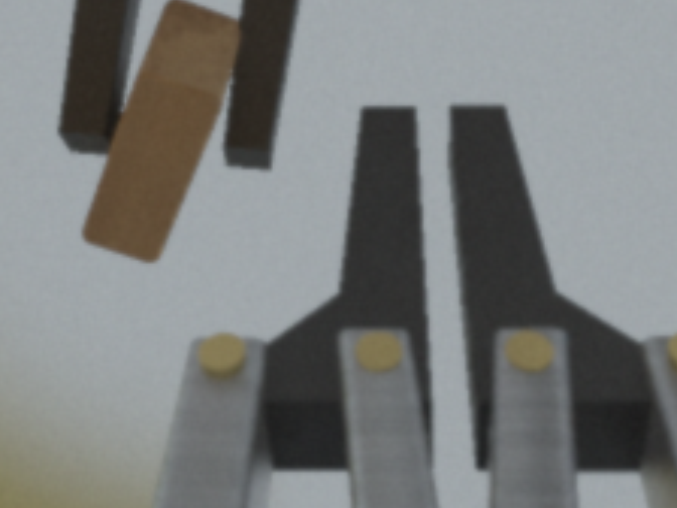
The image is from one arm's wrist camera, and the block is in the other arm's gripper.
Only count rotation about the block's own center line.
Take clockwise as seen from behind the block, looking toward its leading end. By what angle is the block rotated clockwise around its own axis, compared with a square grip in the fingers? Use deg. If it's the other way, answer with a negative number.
-17
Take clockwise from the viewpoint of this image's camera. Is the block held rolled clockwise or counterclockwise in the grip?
Clockwise
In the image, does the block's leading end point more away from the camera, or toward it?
Toward
